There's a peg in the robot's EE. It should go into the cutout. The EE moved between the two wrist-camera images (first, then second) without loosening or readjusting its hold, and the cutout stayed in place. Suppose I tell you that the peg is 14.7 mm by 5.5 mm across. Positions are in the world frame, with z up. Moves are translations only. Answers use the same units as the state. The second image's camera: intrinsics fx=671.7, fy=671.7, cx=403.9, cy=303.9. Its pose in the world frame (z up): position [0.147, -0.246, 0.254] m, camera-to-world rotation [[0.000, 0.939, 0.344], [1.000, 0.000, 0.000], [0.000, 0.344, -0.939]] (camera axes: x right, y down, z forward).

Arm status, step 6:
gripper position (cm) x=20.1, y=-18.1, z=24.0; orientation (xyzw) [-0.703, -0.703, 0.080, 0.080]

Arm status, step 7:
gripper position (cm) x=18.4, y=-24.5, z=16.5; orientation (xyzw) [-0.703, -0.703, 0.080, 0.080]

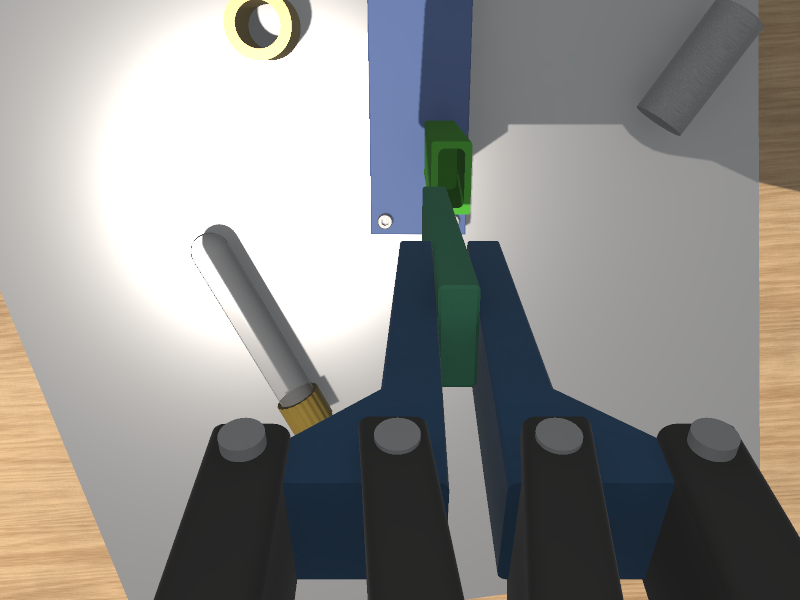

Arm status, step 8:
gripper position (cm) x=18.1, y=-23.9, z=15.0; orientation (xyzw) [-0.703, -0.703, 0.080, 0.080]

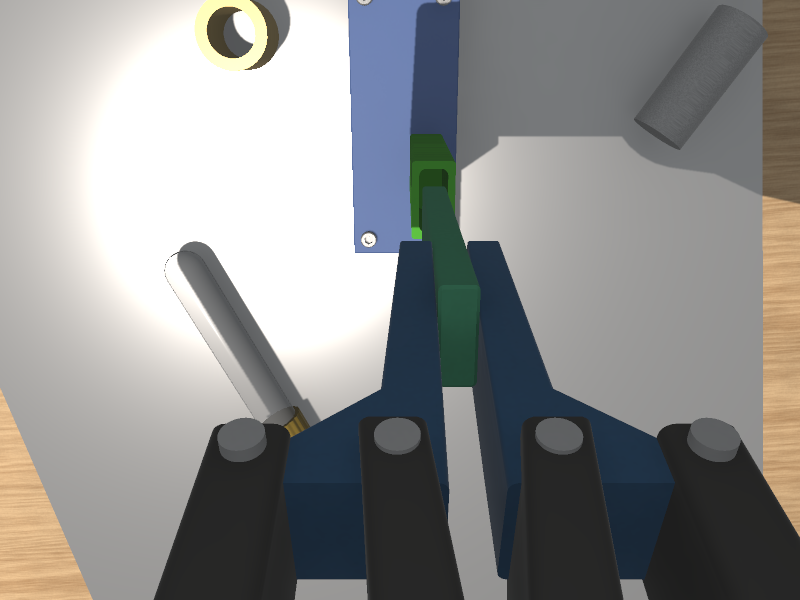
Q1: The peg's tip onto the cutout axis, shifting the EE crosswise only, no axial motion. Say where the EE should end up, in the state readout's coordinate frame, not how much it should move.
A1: x=18.1, y=-23.8, z=15.0
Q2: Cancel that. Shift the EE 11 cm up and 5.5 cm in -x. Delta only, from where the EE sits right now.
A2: x=-5.5, y=0.0, z=11.0
